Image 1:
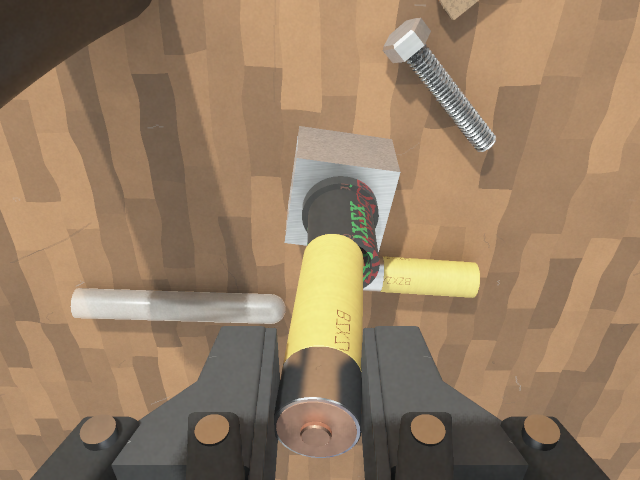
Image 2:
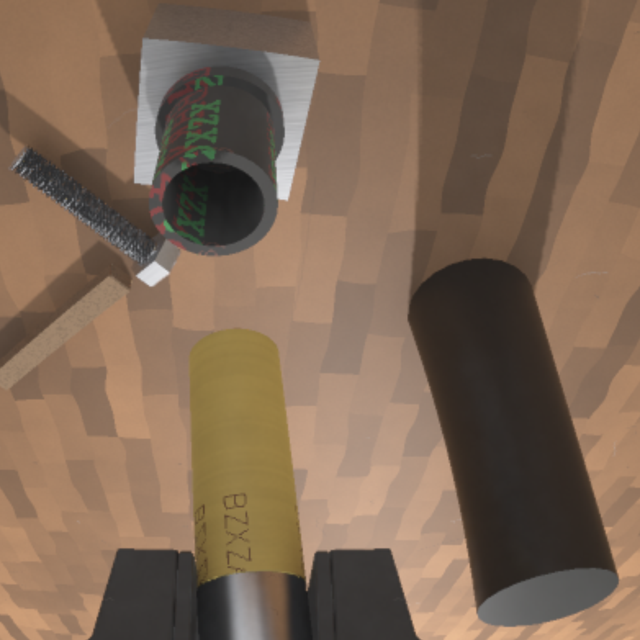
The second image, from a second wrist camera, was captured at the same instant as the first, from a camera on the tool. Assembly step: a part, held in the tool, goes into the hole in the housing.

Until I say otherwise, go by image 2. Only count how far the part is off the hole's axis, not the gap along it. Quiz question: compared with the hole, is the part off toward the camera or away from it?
Away from it

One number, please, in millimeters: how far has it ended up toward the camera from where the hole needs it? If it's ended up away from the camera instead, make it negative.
-16.2 mm

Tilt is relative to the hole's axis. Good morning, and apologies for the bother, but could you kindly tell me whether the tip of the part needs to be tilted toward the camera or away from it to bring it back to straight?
Away

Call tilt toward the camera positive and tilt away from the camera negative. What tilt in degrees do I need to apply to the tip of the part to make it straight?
-4°

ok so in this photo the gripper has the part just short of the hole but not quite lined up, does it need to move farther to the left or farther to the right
farther to the left
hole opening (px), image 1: (343, 266)
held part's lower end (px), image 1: (333, 258)
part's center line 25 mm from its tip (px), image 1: (326, 327)
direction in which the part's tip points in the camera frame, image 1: [0.08, -0.52, 0.85]
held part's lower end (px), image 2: (234, 356)
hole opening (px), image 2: (213, 206)
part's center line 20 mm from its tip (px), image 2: (242, 467)
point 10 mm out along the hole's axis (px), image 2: (210, 243)
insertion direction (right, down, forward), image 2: [0.00, -0.79, 0.61]
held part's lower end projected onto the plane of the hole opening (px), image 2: (236, 282)
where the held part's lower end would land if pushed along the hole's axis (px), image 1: (331, 217)
